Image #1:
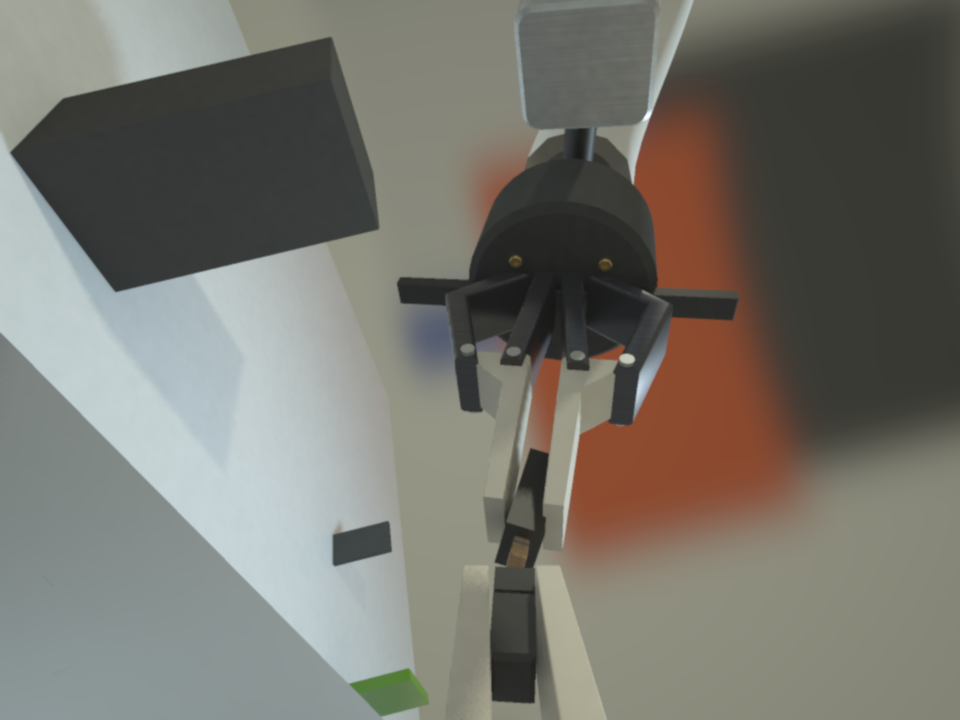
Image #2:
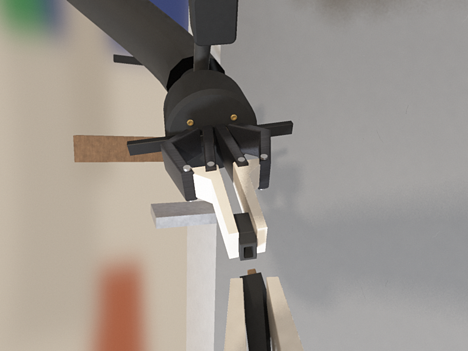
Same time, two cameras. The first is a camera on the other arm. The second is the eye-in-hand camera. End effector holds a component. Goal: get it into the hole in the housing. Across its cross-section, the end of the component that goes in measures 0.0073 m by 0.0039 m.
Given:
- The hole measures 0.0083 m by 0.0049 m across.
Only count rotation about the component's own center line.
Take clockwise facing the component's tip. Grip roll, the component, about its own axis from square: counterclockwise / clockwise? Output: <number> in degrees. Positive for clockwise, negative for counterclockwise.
13

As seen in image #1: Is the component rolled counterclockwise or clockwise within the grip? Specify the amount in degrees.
Clockwise, 13 deg
